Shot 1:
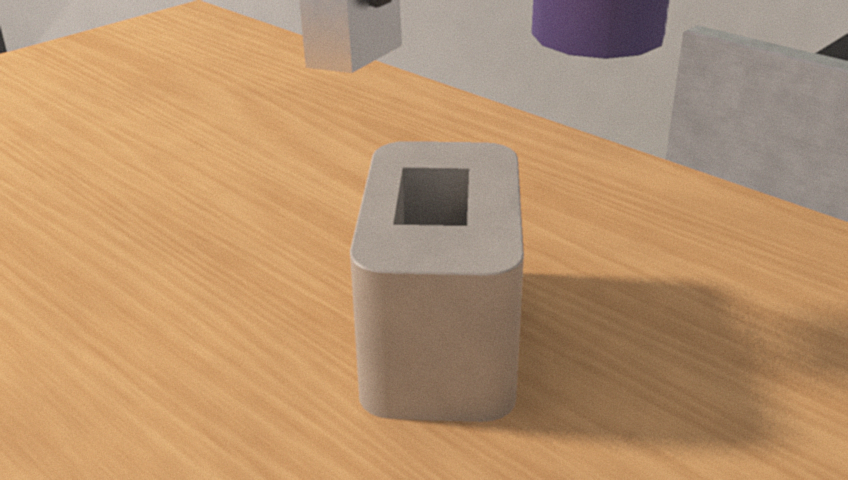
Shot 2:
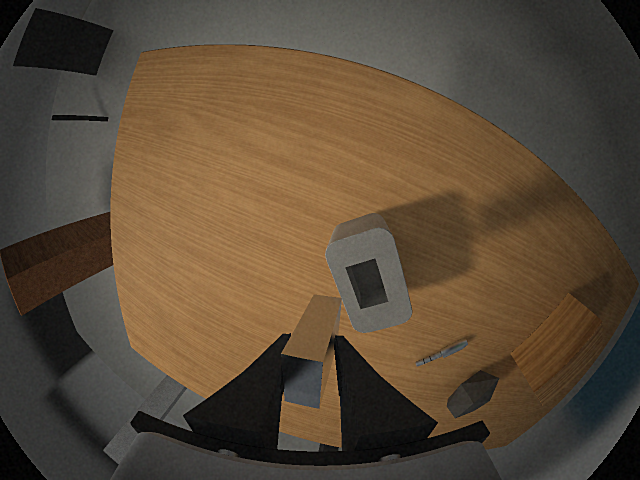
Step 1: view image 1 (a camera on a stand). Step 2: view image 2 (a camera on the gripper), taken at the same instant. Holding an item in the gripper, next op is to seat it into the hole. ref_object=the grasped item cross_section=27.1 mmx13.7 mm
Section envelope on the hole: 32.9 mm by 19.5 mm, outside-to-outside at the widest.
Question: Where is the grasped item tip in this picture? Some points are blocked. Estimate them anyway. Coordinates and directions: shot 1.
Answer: (355, 56)
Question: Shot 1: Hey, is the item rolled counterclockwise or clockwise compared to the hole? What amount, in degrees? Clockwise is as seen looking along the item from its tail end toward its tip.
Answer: Clockwise, 23°
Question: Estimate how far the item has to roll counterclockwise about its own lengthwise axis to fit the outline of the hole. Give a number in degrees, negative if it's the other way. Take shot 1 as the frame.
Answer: 23
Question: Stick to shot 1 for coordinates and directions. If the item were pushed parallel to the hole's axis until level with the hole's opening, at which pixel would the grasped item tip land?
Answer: (362, 181)
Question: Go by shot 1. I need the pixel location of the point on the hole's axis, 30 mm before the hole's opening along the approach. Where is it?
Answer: (432, 93)
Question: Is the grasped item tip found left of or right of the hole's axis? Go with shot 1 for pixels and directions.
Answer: Left
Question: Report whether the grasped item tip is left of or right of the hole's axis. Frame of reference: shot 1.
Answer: Left
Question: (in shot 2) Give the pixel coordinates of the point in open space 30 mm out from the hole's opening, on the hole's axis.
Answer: (369, 312)
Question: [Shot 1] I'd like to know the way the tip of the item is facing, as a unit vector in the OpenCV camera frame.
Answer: [0.04, 0.89, 0.45]
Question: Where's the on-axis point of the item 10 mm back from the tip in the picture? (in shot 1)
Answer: (352, 18)
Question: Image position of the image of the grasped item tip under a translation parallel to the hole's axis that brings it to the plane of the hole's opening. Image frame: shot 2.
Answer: (333, 284)
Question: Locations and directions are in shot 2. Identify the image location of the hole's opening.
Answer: (367, 285)
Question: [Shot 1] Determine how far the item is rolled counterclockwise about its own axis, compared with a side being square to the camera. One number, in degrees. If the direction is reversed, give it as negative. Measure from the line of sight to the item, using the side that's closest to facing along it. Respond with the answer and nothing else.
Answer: -31
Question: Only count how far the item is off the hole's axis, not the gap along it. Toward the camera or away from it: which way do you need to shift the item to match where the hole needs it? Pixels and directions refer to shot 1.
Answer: Toward
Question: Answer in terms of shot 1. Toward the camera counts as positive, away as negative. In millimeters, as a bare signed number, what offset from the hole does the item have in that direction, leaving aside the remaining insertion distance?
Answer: -9
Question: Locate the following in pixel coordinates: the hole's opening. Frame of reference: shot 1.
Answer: (433, 195)
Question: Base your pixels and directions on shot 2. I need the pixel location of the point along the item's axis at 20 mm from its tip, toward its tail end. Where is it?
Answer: (317, 343)
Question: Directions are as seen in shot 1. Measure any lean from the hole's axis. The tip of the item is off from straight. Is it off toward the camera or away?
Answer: toward
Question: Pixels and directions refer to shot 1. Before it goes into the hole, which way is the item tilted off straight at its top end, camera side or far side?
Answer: Far side
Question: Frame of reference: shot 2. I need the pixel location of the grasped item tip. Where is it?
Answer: (326, 319)
